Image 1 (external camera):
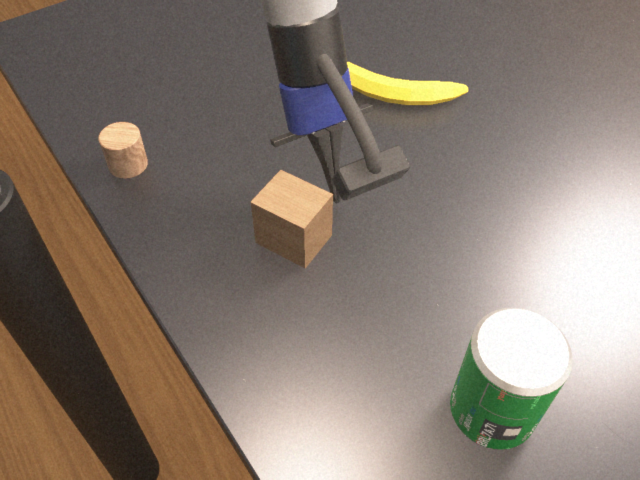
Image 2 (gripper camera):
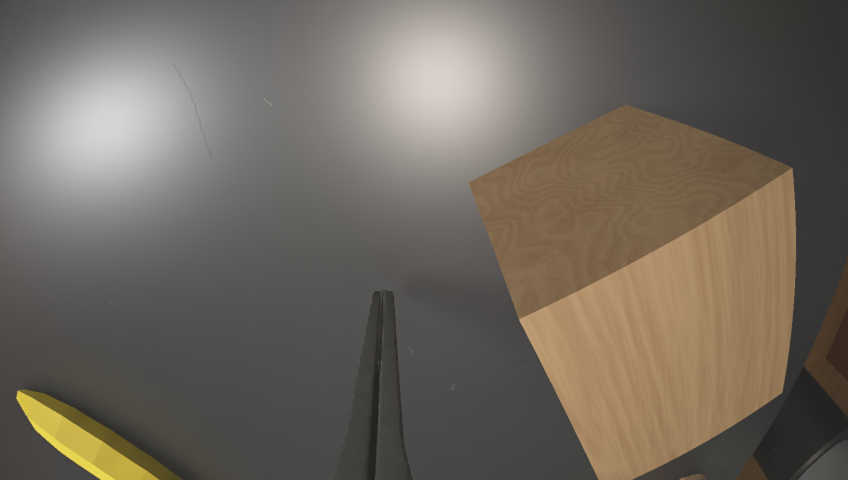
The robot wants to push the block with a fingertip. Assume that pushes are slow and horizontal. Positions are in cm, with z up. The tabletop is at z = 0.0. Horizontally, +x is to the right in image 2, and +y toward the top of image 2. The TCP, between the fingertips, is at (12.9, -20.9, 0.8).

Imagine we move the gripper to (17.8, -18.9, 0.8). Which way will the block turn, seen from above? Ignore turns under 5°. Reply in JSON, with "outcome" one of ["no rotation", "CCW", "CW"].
{"outcome": "CW"}
